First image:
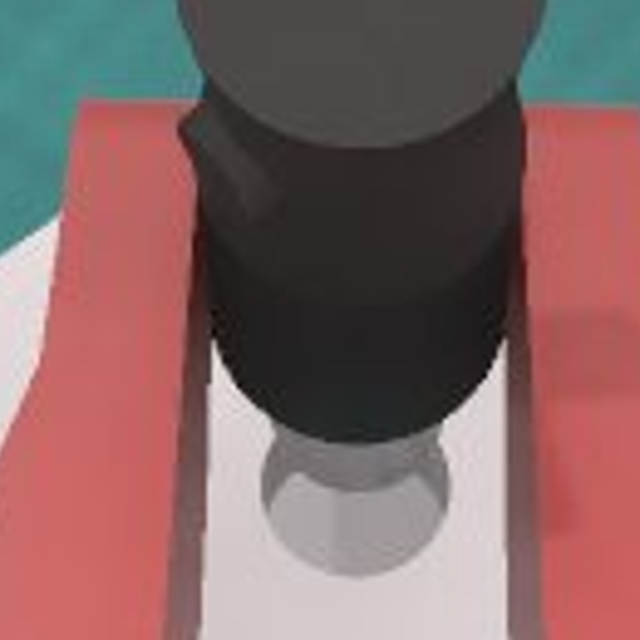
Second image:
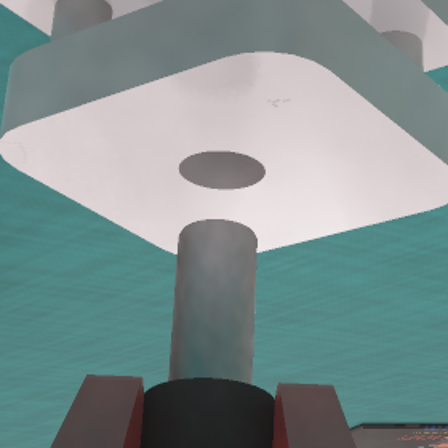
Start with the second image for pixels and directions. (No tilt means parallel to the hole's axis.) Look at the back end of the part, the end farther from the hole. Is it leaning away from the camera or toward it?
Toward it
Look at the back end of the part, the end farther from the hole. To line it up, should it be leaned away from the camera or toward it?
Away
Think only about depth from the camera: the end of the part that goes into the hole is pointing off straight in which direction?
Away from the camera
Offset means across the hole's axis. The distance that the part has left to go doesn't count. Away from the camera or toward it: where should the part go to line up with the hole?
Toward it
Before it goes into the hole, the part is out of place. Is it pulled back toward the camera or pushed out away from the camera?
Pushed out
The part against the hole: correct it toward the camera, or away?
toward the camera
